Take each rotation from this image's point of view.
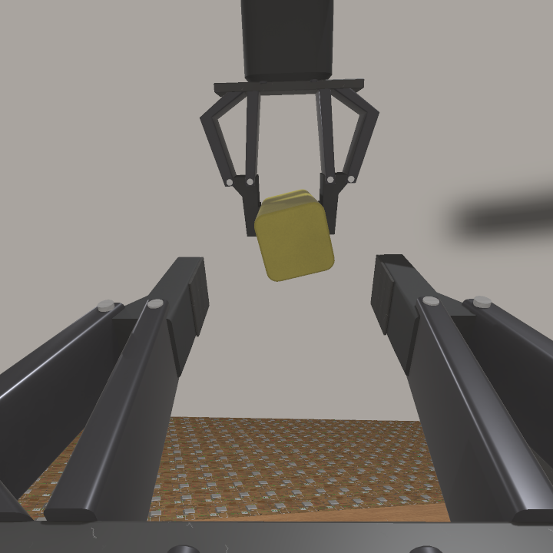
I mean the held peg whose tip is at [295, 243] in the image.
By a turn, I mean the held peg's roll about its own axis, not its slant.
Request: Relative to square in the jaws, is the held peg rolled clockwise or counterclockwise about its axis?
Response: Counterclockwise

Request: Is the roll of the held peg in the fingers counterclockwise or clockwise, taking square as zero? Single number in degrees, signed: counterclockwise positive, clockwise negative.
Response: +12.5
